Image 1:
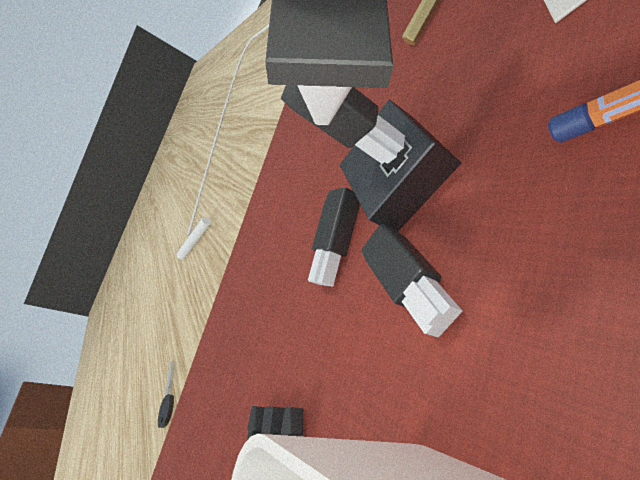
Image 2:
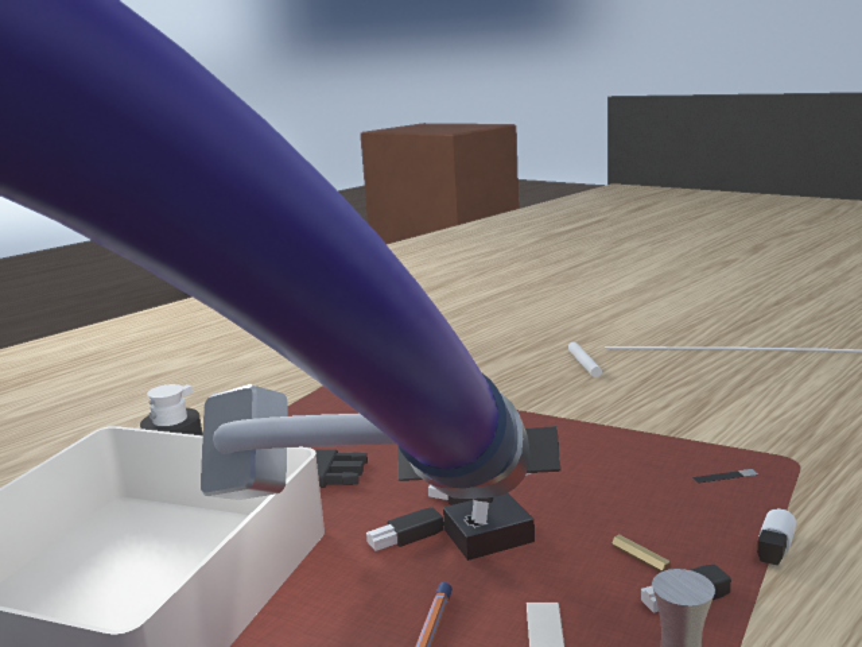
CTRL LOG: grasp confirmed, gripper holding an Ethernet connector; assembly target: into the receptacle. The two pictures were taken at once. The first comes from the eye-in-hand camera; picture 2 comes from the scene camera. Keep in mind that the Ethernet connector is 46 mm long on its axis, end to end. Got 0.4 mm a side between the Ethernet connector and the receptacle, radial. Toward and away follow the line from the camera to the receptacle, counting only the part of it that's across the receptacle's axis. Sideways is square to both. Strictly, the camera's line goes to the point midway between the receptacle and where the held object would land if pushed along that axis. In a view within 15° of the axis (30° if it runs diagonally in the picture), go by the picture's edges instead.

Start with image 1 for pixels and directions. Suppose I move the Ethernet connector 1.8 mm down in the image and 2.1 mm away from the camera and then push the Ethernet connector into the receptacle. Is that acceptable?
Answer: Not yet. That move goes the wrong way. Swing the Ethernet connector's back end 3 degrees down in the image and 9 degrees toward the camera, pivoting on its leading end. Twist it 28 degrees counterclockwise, as seen from its back end. Shift the Ethernet connector 1.8 mm down in the image and 2.1 mm toward the camera. Then push it straight in.
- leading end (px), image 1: (393, 150)
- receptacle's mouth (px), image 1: (395, 157)
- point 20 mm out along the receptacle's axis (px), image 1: (356, 132)
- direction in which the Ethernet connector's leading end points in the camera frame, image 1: [0.81, 0.43, 0.40]
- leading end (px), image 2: (481, 519)
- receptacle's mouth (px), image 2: (476, 520)
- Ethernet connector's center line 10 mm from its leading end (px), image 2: (482, 503)
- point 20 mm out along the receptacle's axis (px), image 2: (474, 490)
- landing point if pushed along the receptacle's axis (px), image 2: (481, 520)
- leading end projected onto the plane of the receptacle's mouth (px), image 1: (395, 151)

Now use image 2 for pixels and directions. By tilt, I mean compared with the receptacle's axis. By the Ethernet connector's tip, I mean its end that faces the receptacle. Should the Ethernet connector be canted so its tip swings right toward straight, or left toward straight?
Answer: Right

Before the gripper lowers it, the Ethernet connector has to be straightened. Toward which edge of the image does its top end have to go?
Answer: Left
